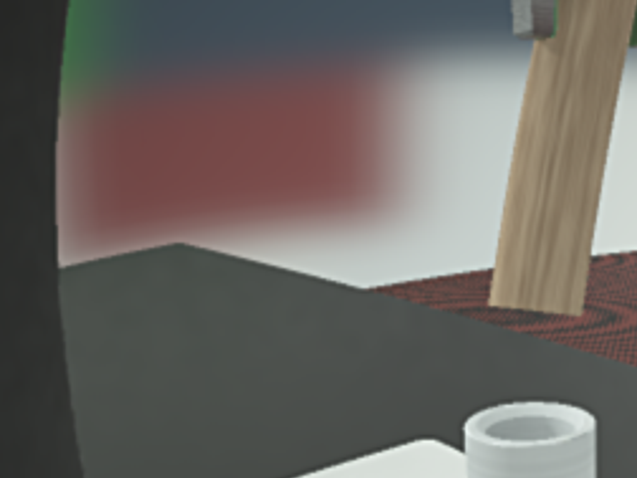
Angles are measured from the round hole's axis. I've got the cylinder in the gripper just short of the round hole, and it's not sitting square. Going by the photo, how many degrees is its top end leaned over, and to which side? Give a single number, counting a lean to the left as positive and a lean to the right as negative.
-7.9°
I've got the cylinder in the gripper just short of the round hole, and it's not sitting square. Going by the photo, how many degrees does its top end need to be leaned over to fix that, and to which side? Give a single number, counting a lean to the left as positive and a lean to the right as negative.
7.9°
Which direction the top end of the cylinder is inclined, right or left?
It is inclined to the right.
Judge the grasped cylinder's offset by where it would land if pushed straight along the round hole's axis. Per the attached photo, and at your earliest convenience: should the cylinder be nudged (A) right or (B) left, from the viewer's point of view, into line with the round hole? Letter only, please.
B
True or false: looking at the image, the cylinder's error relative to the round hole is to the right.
True
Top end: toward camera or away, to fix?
toward
